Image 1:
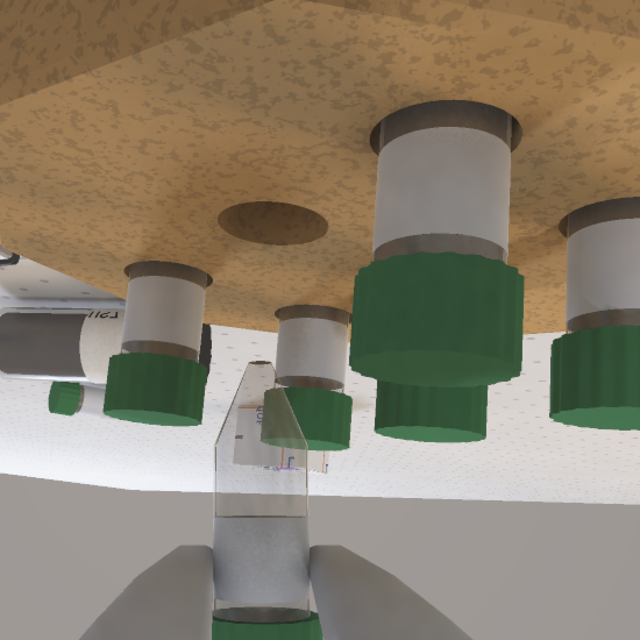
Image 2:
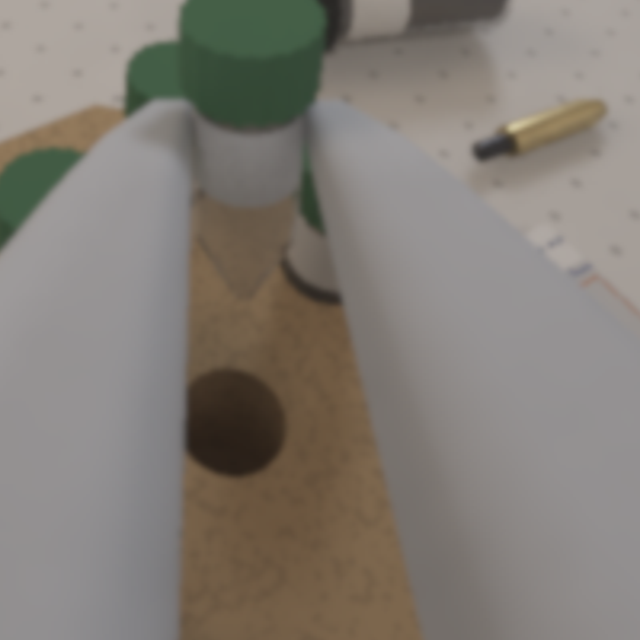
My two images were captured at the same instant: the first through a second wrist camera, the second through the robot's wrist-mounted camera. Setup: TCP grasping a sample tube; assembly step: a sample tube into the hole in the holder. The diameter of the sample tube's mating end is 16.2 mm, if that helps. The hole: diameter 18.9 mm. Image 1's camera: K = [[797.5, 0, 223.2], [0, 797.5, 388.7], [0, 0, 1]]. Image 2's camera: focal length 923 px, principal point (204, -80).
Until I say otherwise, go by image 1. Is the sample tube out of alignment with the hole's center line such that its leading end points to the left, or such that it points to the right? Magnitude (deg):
5 degrees left

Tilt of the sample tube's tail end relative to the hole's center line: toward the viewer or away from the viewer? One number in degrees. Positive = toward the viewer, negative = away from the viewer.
-3

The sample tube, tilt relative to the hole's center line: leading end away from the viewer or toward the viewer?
Toward

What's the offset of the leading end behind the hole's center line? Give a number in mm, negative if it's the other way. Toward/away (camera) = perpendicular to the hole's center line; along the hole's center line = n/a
+8.6

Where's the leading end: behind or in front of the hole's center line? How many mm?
8.6 mm behind
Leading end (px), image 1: (260, 362)
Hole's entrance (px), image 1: (272, 224)
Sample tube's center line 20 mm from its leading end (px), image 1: (260, 477)
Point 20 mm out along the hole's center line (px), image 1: (262, 339)
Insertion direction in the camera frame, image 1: [0.09, -0.98, 0.18]
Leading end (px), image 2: (243, 290)
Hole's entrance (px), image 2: (231, 420)
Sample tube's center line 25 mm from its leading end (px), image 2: (246, 175)
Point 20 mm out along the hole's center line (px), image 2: (245, 345)
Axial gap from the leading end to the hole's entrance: 22.1 mm
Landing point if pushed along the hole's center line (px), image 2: (229, 372)
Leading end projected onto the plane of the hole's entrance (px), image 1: (270, 243)

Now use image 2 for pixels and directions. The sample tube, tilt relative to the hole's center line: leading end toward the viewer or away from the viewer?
Toward

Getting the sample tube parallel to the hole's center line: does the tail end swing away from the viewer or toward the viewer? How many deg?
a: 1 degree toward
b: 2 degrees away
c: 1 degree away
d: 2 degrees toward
d

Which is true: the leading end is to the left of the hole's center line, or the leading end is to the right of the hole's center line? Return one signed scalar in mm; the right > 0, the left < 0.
-1.8

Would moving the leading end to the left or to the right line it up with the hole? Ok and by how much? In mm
1.8 mm right
